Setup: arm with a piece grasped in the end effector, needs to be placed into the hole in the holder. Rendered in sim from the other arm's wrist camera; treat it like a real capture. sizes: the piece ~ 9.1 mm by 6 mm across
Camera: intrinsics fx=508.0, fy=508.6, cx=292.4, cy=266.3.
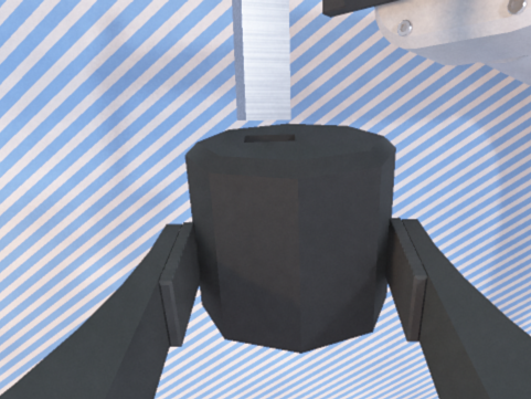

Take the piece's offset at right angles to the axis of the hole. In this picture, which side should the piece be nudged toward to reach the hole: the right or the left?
It should be nudged toward the right.

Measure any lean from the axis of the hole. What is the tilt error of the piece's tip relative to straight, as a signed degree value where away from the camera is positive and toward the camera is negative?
-8.0°

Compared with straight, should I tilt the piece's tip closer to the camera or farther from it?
Farther from the camera.

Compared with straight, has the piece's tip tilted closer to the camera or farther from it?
Closer to the camera.
